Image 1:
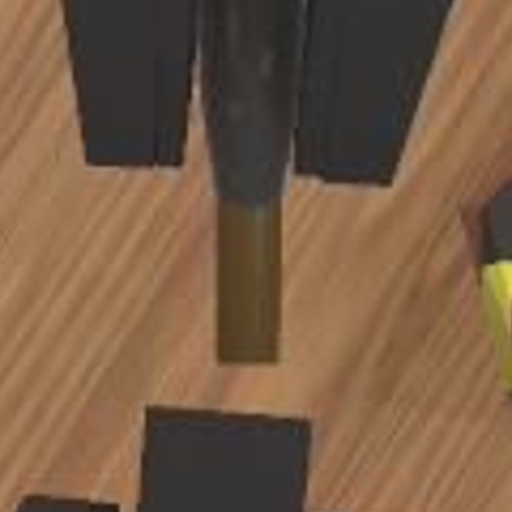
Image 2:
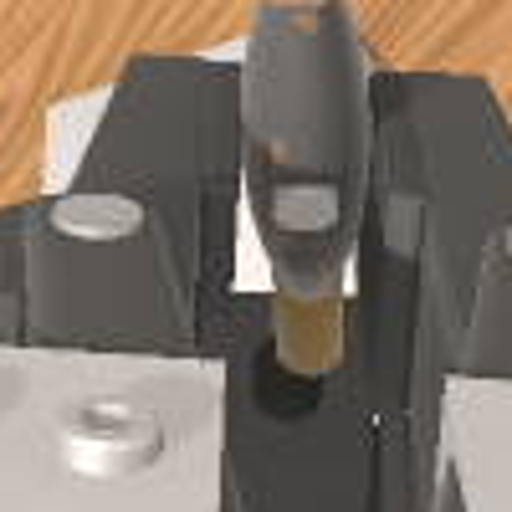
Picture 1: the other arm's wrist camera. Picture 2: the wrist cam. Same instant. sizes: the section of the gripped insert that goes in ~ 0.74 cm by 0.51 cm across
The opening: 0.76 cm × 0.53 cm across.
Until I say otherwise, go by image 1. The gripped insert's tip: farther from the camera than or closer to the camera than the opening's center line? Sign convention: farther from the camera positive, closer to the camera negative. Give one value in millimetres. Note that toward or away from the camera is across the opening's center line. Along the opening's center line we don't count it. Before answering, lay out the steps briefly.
Image 1: tip at (247, 362), opening at (225, 412)
Image 2: tip at (309, 333), opening at (286, 377)
Let g be the gap along the axis, d the offset away from image 1's camera, and s the offset to the right in image 1
s ≈ 1.4 mm
In image 1 it looks 4.1 mm out along the axis: 1.0 g + 0.01 d = 4.1
In image 2 it looks 3.5 mm out along the axis: 0.49 g + 0.87 d + 0.06 s = 3.5
Solving: g = 4.1 mm, d = 1.6 mm
So: +1.6

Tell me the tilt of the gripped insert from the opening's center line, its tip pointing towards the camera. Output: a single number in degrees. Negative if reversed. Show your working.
If it were straight, the gripped insert would be seen about 91° from end-on
It's seen about 87° from end-on
Its rear end leans 91 - 87 = 4° closer to the camera, so its tip points farther from the camera
So: -4

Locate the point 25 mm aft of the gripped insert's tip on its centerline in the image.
(250, 45)

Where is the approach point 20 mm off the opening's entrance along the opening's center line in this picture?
(246, 159)

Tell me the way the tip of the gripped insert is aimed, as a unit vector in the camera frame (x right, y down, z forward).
[0.00, 0.99, 0.11]

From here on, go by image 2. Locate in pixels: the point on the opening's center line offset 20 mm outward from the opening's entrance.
(303, 233)

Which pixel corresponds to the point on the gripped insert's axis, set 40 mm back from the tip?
(302, 25)

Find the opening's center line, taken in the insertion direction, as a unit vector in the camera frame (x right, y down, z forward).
[-0.01, 0.64, 0.77]

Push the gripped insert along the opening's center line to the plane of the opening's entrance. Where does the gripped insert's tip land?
(306, 360)

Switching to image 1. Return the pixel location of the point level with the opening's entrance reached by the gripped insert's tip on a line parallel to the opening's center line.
(242, 413)

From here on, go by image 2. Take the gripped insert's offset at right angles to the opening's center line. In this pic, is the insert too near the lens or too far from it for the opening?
Too far

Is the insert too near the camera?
No
